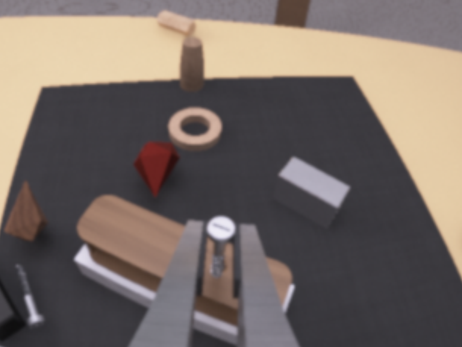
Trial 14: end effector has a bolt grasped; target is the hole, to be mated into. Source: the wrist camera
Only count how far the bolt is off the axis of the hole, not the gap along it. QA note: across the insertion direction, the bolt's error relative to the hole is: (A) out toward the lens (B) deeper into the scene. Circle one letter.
A

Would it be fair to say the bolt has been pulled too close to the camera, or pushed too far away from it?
pulled
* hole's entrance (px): [219, 265]
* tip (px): [216, 273]
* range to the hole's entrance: 17.5 cm
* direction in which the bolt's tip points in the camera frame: [-0.07, 0.73, 0.68]
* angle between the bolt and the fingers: 68°
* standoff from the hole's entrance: 6.1 mm
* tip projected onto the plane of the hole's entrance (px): [216, 278]
